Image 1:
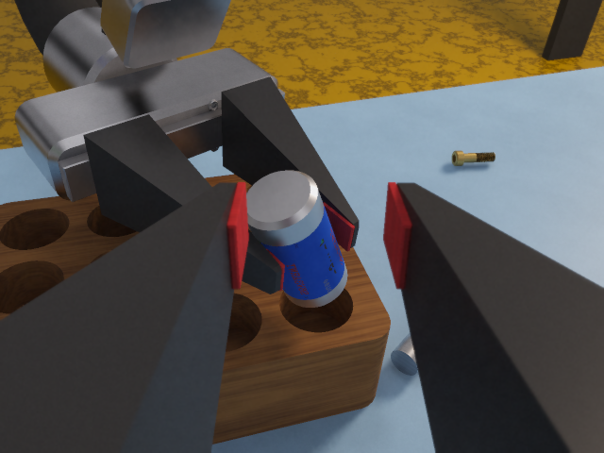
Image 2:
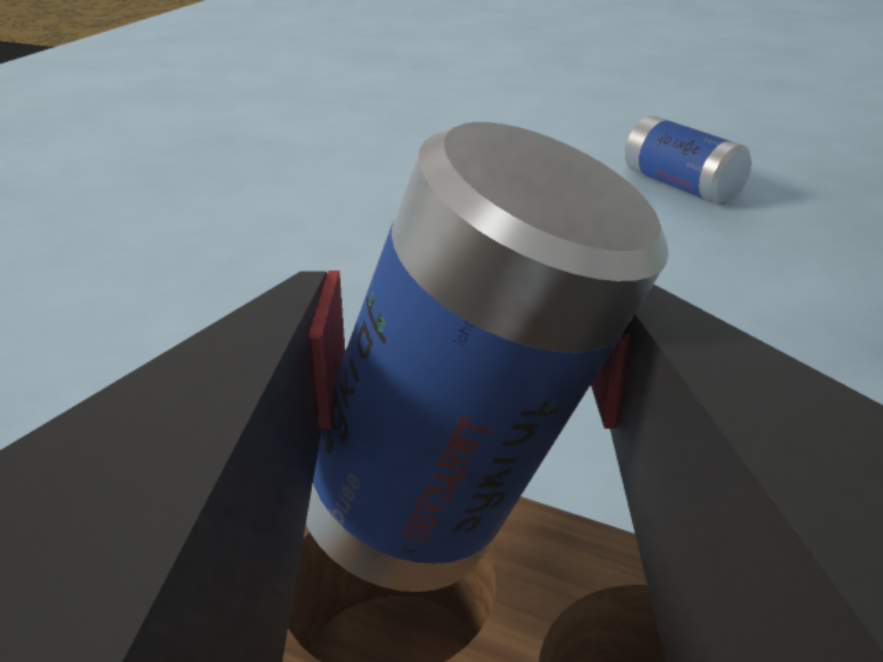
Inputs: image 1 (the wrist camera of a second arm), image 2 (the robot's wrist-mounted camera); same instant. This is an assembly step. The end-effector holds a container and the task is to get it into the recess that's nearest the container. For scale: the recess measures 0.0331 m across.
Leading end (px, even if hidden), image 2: (392, 511)

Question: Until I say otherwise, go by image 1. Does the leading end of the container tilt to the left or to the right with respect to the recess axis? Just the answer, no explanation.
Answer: Right

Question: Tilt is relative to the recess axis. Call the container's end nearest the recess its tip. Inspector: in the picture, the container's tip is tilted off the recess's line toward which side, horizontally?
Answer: Right
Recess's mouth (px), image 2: (388, 579)
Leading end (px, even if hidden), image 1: (316, 281)
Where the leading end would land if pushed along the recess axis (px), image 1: (314, 304)

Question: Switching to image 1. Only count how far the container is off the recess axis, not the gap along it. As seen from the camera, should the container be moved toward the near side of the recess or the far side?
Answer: far

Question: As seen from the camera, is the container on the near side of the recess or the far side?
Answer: near
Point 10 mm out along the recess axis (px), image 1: (317, 287)
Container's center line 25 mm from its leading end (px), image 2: (452, 388)
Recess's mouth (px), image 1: (316, 303)
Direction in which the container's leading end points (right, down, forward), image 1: [0.27, 0.63, 0.73]

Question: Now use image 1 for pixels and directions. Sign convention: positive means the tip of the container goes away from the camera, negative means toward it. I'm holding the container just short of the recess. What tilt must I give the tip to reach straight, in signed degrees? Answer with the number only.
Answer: -12

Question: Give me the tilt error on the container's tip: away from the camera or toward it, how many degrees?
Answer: Away from the camera, 12°

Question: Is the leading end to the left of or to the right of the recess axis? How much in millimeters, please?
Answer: 1 mm left
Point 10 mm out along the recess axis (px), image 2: (385, 534)
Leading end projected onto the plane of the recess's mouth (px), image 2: (395, 579)
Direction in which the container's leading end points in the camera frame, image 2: [-0.34, 0.75, 0.57]
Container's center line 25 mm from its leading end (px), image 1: (300, 246)
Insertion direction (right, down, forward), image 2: [0.00, 0.84, 0.55]
